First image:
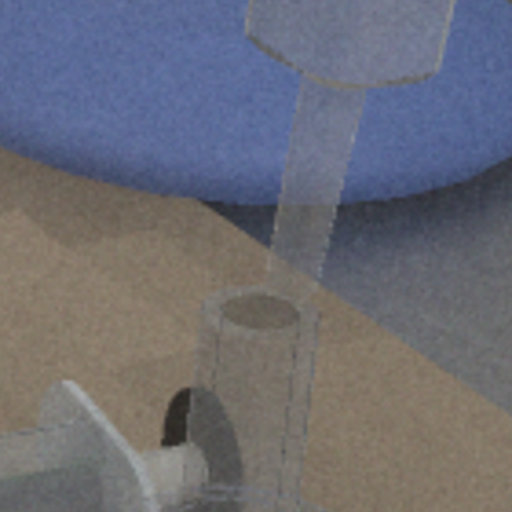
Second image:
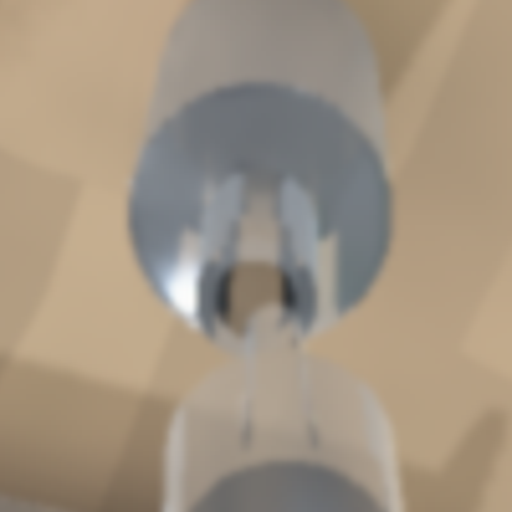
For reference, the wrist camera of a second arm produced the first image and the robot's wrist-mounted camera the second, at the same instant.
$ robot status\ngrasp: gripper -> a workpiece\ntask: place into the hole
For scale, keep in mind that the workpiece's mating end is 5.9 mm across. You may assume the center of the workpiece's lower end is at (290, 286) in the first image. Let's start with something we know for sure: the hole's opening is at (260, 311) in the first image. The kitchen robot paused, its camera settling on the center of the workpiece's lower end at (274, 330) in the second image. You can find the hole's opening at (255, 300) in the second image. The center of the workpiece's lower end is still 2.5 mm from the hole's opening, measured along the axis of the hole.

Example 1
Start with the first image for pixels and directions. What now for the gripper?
Tilt the workpiece's rear end 5° to the left, pivoting on its tip. Move the workpiece 2 mm to the left and 1 mm toward the viewer. Then push it straight in.
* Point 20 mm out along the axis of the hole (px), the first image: (283, 105)
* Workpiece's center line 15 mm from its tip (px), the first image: (323, 134)
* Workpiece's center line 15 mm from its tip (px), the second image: (277, 406)
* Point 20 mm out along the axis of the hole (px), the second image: (250, 380)
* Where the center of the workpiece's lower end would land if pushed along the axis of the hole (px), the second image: (274, 321)
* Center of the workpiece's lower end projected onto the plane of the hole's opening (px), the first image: (287, 311)
